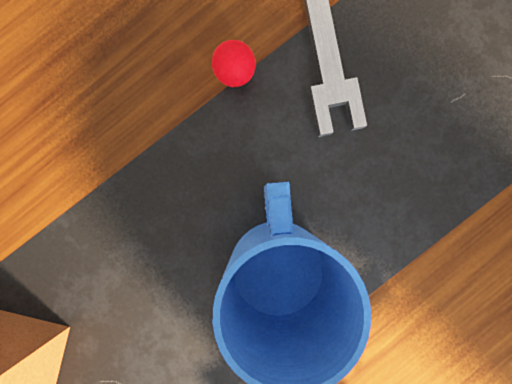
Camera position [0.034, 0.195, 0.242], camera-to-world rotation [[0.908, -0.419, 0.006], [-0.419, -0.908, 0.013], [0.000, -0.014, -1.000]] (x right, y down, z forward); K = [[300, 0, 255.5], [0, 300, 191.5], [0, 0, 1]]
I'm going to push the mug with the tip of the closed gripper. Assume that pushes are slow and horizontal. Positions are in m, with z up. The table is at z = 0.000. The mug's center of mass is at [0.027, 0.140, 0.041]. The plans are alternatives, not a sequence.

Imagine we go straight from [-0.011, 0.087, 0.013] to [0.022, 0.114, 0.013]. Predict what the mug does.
It slides, and turns counterclockwise by about 30° (seen from above).

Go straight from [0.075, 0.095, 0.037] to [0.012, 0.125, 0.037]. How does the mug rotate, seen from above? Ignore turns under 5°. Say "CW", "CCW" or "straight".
CW
